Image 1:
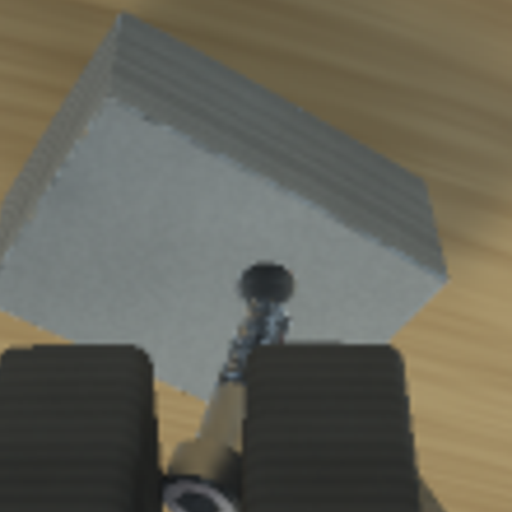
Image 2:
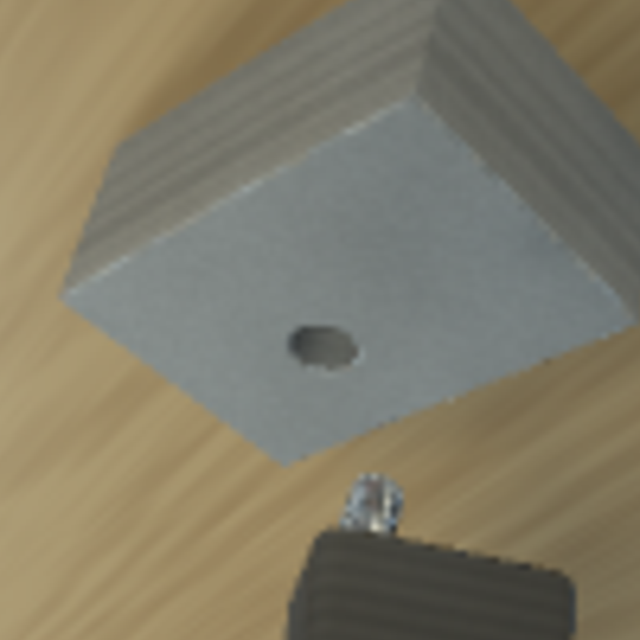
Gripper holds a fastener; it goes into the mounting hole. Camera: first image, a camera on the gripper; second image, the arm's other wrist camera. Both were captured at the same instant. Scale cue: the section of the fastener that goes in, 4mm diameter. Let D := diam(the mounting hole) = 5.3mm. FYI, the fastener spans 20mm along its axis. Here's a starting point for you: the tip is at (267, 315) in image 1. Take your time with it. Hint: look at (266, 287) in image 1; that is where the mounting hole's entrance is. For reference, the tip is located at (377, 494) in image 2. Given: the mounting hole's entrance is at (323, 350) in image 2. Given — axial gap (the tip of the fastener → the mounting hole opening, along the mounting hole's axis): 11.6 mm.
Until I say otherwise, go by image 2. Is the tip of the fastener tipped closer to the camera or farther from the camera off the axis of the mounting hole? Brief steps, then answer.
If it were straight, the fastener would be seen about 56° from end-on
It's seen about 39° from end-on
Its rear end leans 56 - 39 = 17° closer to the camera, so its tip points farther from the camera
Answer: Farther
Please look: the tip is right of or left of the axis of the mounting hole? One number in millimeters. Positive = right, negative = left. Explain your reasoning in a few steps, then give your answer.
Tip at (377, 494), mounting hole at (323, 350)
Gap along the axis ≈ 11.6 mm
Pushed straight in, it lands at (402, 370)
Its miss has a component of 81.0 px right
Scale that way ≈ 13.21 px/mm
Offset = 81.0 / 13.21 = 6.1 mm
Answer: 6.1
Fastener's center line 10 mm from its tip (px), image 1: (234, 406)
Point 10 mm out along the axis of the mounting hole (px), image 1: (270, 358)
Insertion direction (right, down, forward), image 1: [-0.04, -0.75, 0.65]
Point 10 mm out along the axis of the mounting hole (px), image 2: (298, 456)
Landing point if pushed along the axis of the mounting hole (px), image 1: (263, 233)
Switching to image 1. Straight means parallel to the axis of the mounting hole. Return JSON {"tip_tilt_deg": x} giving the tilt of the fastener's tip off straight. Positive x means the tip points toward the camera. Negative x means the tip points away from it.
{"tip_tilt_deg": 6}
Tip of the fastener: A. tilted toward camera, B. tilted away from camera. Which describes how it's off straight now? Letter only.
A
